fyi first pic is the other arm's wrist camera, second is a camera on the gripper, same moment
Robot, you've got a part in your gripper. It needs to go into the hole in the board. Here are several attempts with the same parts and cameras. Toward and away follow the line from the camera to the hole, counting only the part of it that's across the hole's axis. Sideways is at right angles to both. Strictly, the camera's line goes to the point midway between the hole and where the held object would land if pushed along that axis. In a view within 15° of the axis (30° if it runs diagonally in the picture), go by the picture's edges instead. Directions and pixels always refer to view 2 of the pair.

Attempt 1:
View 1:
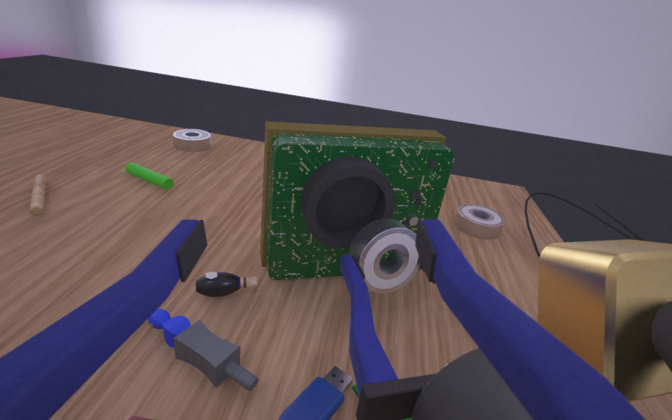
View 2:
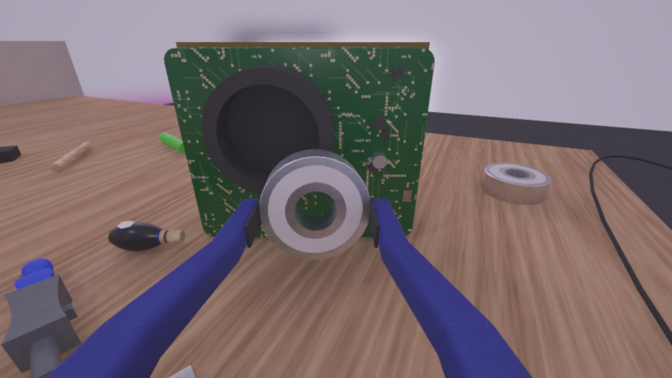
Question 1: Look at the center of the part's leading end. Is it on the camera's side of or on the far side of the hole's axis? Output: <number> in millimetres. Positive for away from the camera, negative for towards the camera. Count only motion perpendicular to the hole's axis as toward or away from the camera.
16.2
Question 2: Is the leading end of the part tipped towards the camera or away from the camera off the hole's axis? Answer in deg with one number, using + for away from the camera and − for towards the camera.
10
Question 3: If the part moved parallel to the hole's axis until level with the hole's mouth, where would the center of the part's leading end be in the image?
(315, 189)

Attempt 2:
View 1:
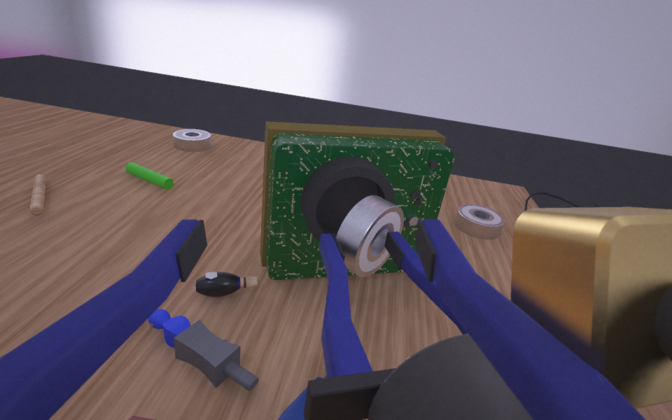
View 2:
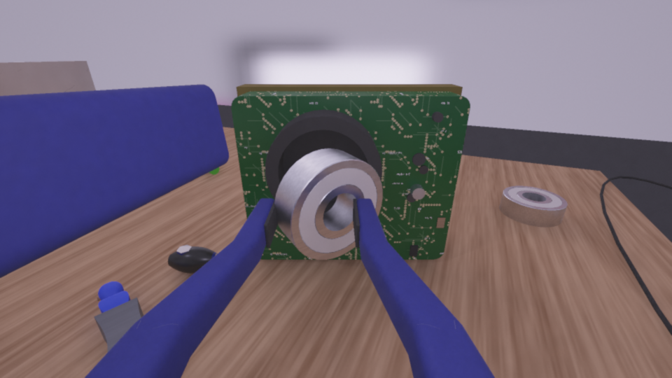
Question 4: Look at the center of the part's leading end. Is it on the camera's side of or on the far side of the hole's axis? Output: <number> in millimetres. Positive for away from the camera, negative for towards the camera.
3.1
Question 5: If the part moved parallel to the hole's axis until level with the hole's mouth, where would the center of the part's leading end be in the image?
(323, 180)

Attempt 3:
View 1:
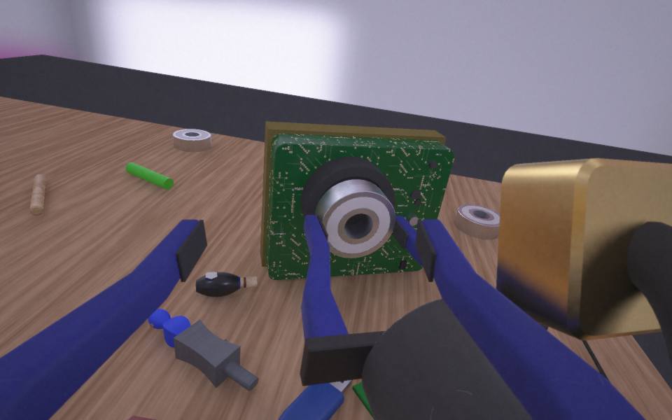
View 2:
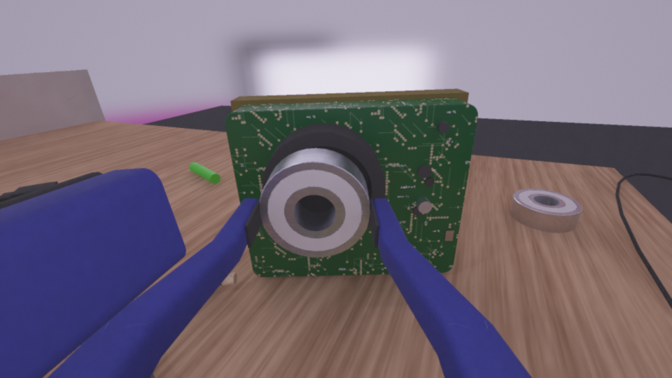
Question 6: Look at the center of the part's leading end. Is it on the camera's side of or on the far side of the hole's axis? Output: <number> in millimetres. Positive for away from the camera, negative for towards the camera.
-1.3
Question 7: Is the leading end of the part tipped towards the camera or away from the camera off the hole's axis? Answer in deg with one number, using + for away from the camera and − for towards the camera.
-1
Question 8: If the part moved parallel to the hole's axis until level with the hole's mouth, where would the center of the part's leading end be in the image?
(318, 189)

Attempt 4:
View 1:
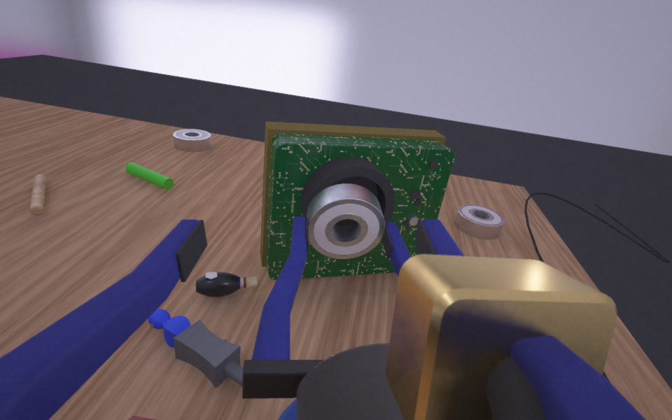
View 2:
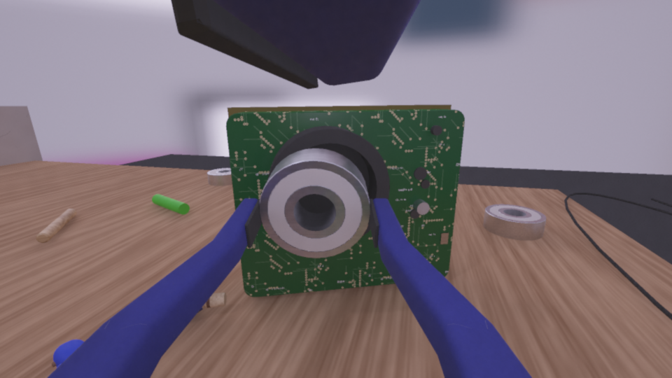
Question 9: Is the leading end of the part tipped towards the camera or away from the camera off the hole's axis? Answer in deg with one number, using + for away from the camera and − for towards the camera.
-5
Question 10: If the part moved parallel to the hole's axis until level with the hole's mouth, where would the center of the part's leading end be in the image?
(316, 193)

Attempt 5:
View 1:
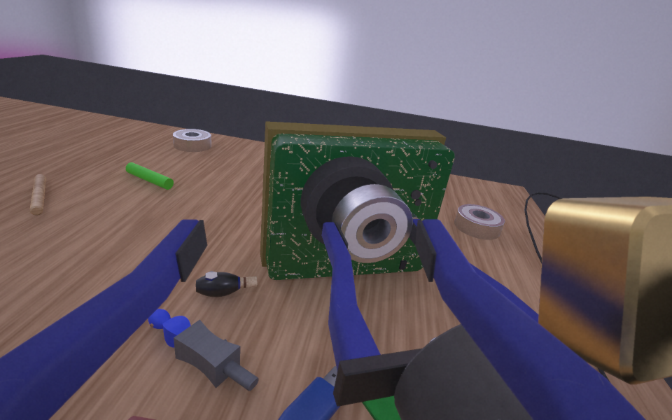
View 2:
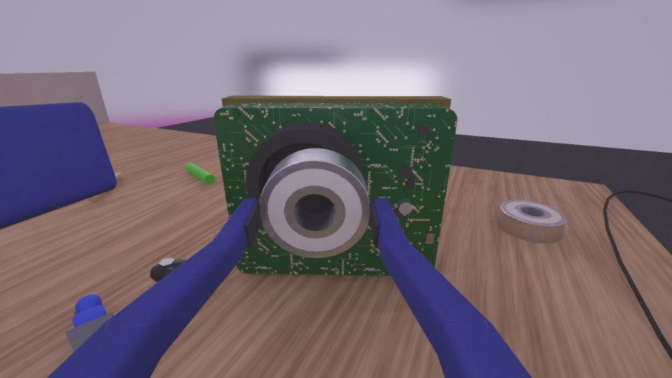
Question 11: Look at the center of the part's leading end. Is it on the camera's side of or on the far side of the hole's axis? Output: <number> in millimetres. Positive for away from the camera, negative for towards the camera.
-2.4
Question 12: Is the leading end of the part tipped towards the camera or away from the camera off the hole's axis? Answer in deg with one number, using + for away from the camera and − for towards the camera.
-1
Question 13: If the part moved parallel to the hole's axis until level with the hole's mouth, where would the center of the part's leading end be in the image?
(319, 187)
